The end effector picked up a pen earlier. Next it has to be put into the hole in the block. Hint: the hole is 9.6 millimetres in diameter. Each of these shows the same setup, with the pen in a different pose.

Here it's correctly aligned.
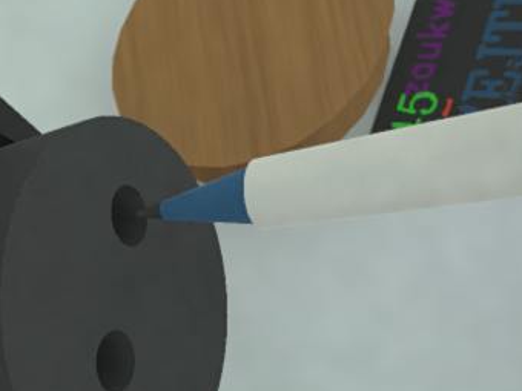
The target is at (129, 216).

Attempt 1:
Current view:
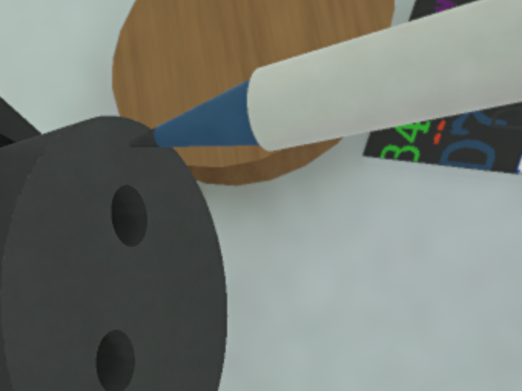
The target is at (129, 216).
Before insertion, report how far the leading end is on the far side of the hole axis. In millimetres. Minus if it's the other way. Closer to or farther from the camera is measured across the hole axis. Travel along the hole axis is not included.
-6
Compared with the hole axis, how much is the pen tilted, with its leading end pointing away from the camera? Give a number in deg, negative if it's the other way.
2
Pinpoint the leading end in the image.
(131, 143)

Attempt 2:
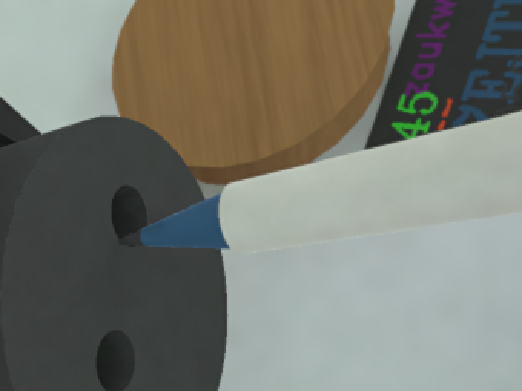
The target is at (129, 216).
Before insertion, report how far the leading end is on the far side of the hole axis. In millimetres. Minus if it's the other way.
-4
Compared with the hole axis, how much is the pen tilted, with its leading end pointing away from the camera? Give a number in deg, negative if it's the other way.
2
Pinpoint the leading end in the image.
(120, 242)

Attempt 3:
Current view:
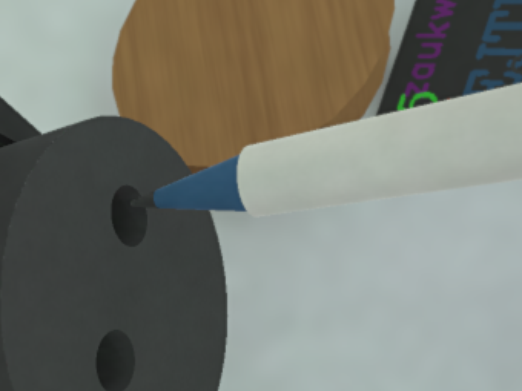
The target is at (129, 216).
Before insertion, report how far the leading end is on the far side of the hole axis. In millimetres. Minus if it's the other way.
-1
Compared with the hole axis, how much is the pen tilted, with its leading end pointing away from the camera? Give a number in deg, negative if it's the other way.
0
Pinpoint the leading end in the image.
(132, 203)

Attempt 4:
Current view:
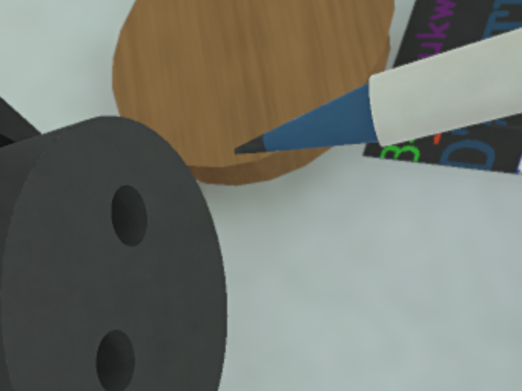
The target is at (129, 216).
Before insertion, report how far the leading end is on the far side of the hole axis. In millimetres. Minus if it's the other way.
11
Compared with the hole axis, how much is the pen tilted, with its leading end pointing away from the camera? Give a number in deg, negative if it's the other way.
-5
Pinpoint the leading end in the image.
(235, 151)

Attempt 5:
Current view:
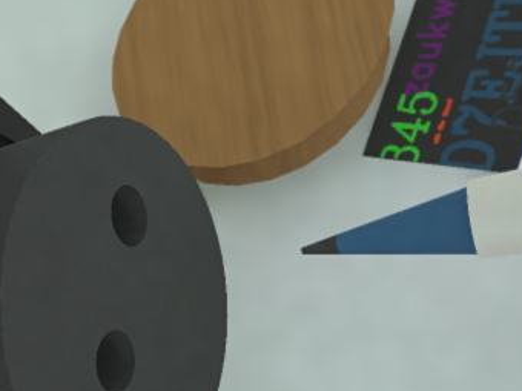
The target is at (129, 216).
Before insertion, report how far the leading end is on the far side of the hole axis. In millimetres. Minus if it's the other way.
5
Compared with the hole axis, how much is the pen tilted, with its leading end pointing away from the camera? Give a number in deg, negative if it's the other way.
-2
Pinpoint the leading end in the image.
(302, 250)
